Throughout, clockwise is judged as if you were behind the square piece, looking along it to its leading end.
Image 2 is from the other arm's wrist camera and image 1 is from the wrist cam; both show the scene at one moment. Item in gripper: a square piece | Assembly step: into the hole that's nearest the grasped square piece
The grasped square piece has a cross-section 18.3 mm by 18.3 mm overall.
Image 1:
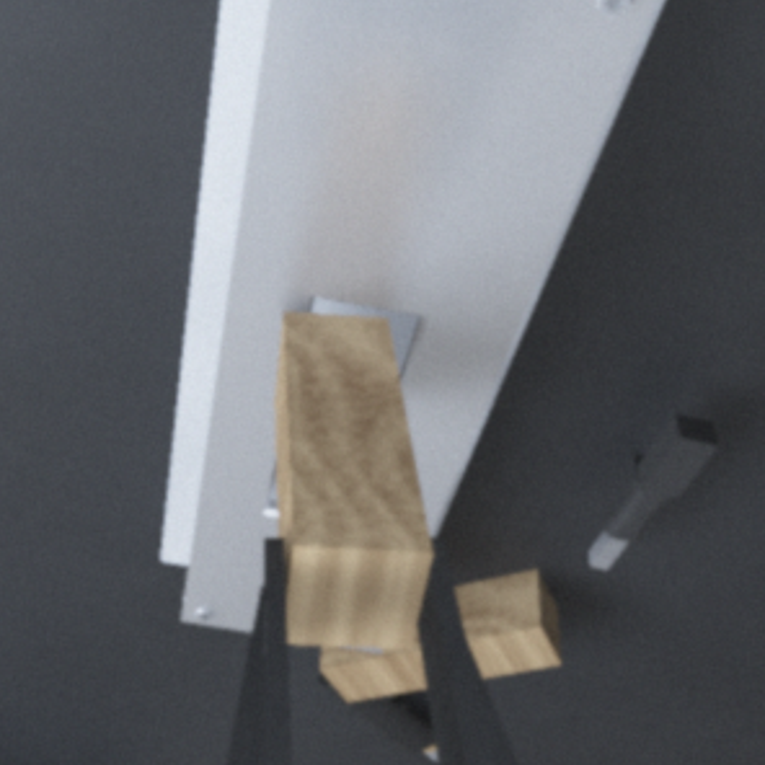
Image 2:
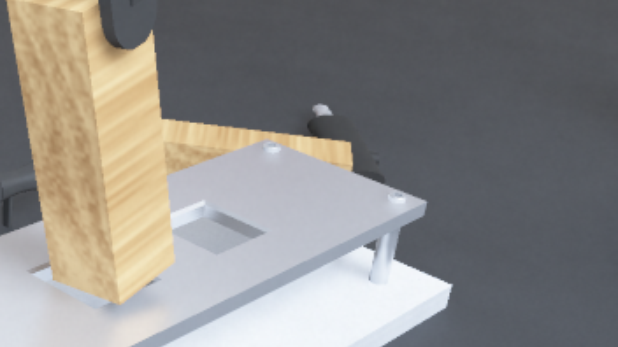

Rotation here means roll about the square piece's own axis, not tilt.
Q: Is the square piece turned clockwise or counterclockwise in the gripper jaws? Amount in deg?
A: 4° clockwise
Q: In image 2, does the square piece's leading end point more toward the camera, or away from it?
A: away
